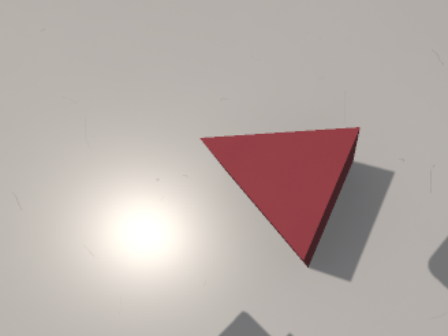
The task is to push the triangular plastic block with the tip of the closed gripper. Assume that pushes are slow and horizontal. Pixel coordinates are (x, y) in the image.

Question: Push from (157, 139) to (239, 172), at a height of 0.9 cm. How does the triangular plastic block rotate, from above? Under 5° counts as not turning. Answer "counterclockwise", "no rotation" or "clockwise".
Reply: no rotation
